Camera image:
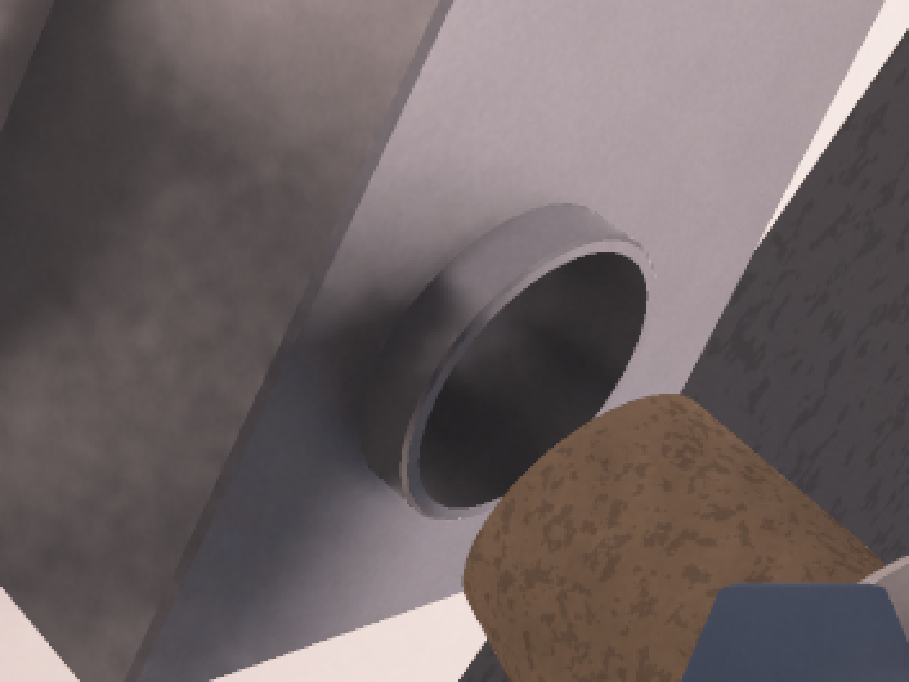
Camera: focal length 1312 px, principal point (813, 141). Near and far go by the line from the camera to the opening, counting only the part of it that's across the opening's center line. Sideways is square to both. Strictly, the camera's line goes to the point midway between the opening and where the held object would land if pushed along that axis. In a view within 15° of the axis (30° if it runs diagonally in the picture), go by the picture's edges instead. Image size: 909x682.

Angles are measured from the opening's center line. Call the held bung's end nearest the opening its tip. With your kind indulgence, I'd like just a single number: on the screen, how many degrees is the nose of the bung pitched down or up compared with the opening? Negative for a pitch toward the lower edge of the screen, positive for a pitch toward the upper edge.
+8.9°

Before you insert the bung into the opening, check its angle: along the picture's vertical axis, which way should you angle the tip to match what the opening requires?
Down

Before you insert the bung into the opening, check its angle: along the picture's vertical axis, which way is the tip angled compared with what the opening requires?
Up

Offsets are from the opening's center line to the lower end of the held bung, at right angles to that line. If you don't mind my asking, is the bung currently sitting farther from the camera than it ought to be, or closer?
closer

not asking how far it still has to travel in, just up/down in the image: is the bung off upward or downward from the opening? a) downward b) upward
a

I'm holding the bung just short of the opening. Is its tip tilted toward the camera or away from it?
Away from the camera.
